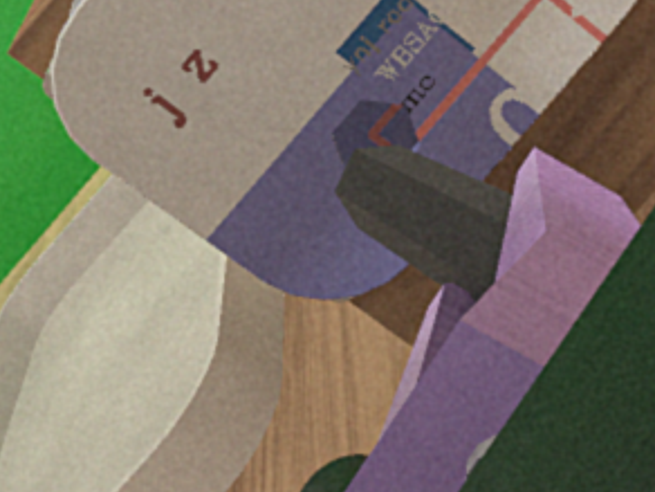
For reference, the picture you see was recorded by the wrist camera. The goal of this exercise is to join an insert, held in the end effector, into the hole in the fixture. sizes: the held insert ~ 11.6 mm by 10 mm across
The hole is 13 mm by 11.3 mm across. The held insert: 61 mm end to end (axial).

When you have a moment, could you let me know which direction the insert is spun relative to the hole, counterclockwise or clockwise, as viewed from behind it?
Counterclockwise

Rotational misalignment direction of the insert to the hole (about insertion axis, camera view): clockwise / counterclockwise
counterclockwise

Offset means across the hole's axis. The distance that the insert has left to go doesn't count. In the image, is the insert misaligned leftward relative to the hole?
Yes

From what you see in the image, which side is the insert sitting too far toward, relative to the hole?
The left

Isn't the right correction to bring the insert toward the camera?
No

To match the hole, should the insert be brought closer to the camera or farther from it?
Farther

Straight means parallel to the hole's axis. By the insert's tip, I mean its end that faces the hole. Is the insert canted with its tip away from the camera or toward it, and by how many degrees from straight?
Tip away from the camera, 11°

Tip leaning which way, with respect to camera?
Away from the camera.

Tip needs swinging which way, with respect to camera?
Toward the camera.

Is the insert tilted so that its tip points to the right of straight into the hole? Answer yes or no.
no
